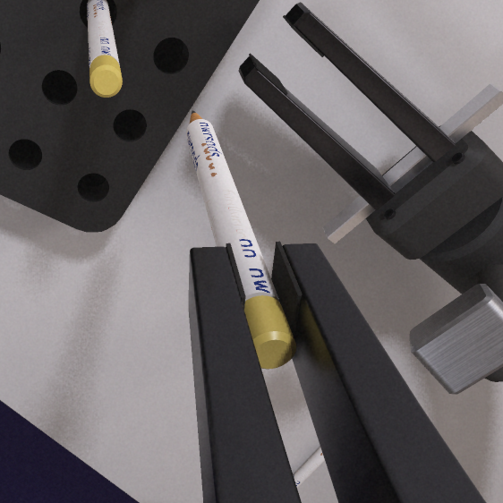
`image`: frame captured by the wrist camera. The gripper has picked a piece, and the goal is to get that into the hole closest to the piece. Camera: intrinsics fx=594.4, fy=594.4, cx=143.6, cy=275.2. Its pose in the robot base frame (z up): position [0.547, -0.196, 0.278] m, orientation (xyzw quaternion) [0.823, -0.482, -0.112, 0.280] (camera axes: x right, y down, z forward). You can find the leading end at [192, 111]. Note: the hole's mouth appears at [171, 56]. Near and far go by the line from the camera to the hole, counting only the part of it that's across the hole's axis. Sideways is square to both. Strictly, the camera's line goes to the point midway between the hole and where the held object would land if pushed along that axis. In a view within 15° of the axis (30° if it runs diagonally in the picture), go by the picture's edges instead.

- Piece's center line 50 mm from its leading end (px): [214, 176]
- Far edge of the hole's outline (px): [178, 72]
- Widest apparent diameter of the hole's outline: 37 px
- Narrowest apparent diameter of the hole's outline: 35 px
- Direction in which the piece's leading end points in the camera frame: [-0.05, -0.57, 0.82]
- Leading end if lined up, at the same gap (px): [192, 101]
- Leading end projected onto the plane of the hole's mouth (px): [172, 64]
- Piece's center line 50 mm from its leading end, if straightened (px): [222, 176]
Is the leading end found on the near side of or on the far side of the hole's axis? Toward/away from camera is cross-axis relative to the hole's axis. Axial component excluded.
Far side
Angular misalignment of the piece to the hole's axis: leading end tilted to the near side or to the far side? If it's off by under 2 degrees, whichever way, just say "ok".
ok
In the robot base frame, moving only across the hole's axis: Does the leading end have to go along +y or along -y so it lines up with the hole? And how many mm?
+y, 2.2 mm
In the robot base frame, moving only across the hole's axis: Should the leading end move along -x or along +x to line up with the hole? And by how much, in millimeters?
+x, 2.8 mm
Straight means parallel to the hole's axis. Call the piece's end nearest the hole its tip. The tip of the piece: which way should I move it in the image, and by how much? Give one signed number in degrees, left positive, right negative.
2°
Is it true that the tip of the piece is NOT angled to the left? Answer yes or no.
yes
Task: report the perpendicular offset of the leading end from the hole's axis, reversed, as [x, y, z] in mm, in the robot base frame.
[2.8, 2.2, 0.0]
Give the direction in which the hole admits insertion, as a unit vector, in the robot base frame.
[0.00, 0.00, -1.00]
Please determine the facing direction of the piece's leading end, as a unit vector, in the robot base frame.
[0.02, -0.04, -1.00]
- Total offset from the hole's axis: 3.5 mm
